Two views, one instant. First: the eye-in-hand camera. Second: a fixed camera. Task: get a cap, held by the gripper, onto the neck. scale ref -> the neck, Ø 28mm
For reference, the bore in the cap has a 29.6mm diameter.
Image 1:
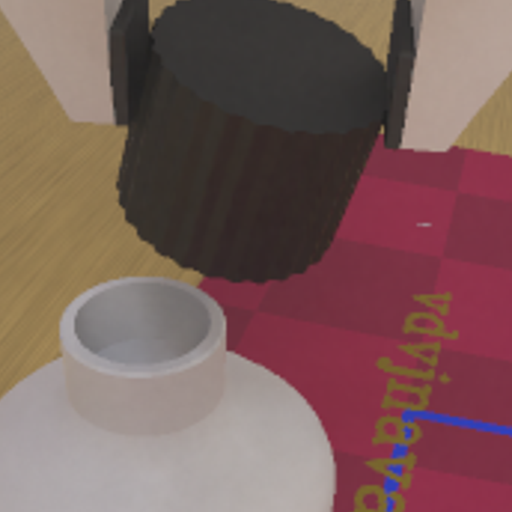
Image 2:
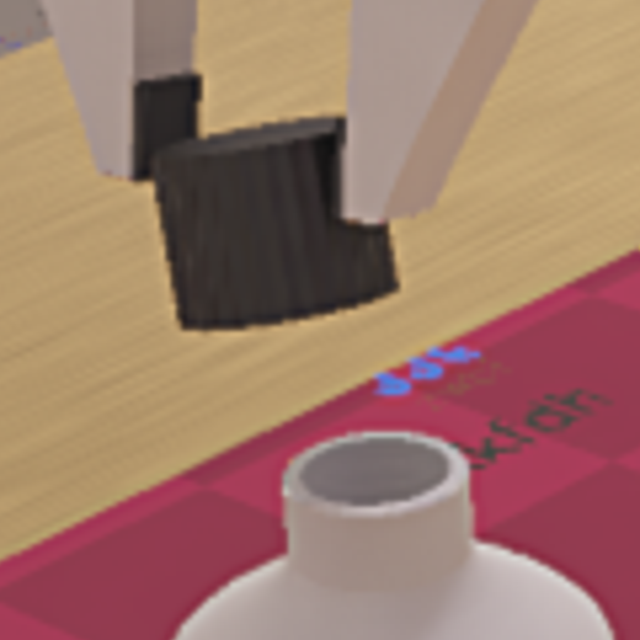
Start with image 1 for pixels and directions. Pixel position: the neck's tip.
(142, 321)

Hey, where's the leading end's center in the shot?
(227, 201)

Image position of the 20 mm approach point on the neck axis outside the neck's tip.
(138, 216)

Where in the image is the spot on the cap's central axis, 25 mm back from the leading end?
(272, 63)

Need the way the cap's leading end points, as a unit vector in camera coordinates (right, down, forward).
[-0.31, 0.74, 0.60]

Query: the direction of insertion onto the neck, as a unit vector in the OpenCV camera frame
[-0.08, 0.88, 0.48]

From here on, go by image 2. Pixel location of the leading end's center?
(289, 306)

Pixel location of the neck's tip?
(375, 471)

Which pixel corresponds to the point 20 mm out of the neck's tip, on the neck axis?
(366, 350)

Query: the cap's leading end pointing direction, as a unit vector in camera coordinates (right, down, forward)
[0.17, 0.98, 0.12]

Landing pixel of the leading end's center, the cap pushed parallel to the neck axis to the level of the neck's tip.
(301, 451)

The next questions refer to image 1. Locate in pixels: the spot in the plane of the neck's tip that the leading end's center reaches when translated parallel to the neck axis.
(224, 330)

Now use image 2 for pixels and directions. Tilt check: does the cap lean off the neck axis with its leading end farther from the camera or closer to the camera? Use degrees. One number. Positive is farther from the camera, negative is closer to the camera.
-16

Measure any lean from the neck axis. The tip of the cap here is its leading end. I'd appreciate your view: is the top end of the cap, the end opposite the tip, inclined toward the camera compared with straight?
No

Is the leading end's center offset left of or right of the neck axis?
left

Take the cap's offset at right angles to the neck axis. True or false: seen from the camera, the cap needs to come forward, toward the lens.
True

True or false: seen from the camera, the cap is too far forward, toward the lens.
False

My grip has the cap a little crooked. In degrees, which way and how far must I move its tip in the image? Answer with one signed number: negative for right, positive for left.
6°

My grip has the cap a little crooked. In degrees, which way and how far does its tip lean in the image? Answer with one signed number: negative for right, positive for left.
-6°
